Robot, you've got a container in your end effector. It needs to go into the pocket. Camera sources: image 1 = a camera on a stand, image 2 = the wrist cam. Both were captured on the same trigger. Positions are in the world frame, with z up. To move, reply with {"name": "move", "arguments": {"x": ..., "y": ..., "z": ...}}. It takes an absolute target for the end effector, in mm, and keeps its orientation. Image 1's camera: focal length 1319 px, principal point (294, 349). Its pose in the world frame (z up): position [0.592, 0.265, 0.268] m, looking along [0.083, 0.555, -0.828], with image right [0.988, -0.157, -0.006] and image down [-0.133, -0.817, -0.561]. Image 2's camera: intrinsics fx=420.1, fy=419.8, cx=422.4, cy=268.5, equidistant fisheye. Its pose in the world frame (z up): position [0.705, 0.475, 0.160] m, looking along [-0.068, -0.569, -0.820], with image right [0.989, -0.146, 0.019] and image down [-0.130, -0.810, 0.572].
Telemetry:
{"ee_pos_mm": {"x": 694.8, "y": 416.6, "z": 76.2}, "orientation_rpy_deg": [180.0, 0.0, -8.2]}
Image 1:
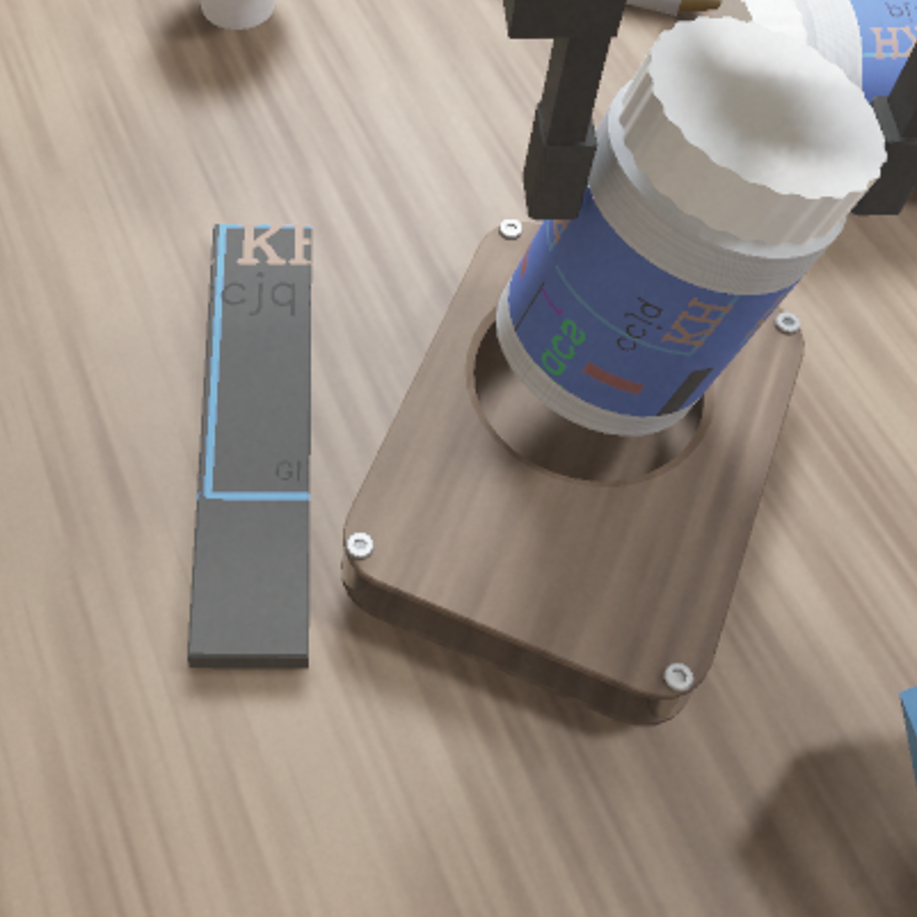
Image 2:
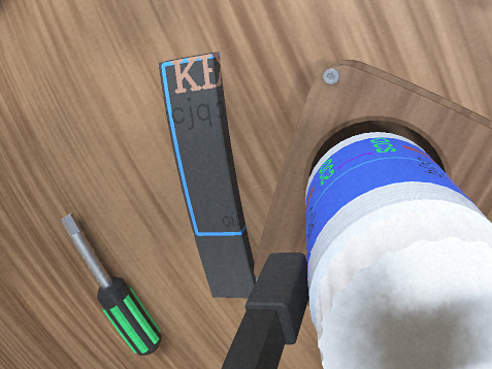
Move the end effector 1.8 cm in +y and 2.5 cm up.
{"name": "move", "arguments": {"x": 694.8, "y": 434.6, "z": 101.2}}

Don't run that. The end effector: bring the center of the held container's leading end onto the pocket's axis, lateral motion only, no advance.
{"name": "move", "arguments": {"x": 694.9, "y": 415.4, "z": 76.2}}
